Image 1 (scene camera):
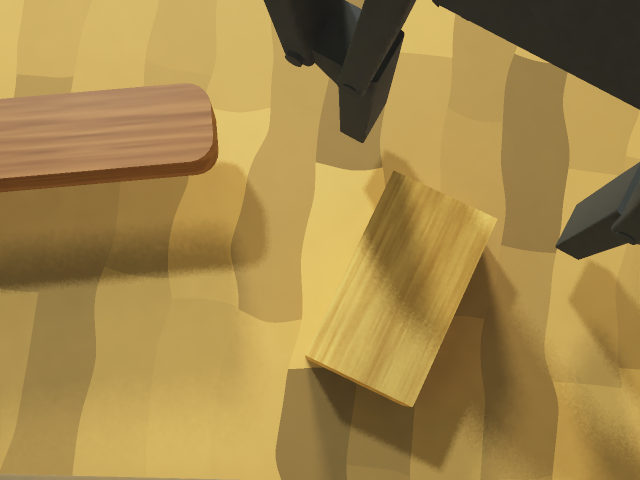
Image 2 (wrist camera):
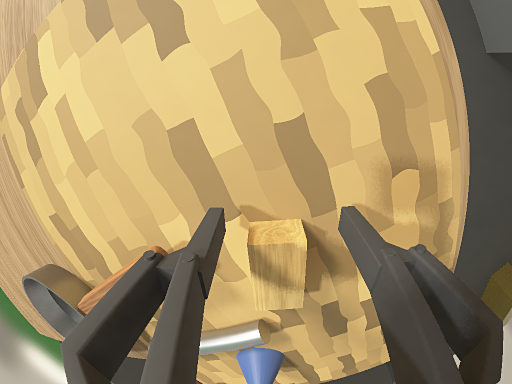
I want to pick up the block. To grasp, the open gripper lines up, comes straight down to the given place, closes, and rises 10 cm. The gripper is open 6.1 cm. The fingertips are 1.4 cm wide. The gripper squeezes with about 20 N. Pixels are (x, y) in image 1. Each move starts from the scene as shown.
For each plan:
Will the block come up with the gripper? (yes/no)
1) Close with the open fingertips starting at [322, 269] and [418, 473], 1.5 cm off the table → no
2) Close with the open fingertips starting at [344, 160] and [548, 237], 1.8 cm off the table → yes
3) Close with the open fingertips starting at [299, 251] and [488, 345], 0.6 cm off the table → yes
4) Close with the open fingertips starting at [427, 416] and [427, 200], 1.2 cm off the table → no
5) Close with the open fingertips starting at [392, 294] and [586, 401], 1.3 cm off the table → no
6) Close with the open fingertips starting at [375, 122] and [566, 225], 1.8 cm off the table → no
